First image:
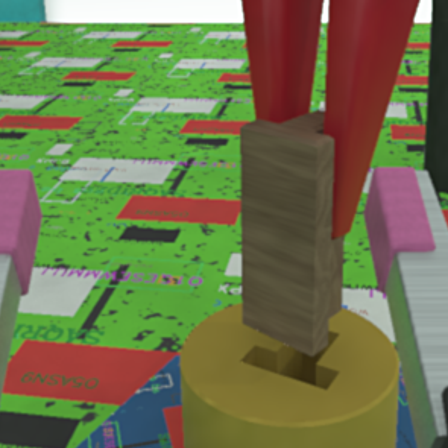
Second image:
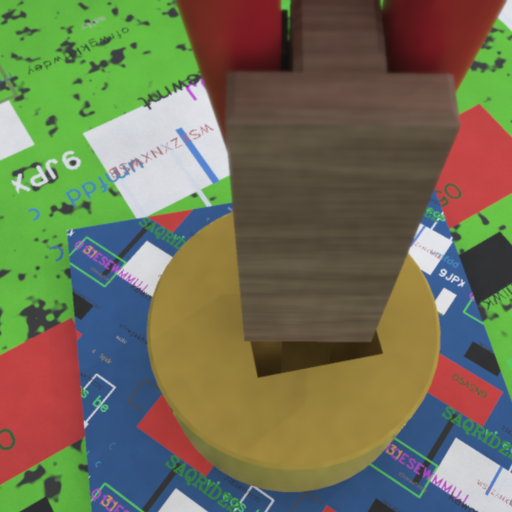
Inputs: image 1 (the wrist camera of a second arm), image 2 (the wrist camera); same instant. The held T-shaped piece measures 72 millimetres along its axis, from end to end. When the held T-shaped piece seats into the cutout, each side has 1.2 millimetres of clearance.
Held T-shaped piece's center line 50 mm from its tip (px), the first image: (305, 186)
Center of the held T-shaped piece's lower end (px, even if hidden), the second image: (306, 287)
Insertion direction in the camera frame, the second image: [-0.01, 0.38, 0.93]
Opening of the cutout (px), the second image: (306, 308)
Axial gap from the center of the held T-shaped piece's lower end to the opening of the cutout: 9.7 mm
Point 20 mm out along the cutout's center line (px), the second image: (311, 270)
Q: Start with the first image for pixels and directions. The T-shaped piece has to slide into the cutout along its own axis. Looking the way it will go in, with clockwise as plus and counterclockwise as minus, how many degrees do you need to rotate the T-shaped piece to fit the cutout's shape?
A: -11.6°
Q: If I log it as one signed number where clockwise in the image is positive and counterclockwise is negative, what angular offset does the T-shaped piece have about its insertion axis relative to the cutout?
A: 11.6°
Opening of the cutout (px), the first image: (302, 350)
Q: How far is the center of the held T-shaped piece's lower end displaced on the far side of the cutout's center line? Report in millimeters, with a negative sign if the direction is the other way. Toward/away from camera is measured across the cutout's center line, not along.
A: 1.1
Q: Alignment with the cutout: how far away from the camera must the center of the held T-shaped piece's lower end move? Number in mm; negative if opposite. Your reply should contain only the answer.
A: -1.1
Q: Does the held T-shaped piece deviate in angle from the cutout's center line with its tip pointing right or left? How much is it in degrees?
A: Left, 0.6 degrees
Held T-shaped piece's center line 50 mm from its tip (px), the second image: (324, 144)
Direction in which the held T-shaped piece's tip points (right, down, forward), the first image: [0.02, 0.95, 0.31]
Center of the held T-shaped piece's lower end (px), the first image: (302, 324)
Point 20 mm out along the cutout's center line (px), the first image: (302, 298)
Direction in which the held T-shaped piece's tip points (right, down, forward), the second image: [-0.01, 0.38, 0.92]
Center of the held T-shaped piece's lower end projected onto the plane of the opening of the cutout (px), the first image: (302, 348)
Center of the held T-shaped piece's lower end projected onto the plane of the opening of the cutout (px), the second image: (304, 305)
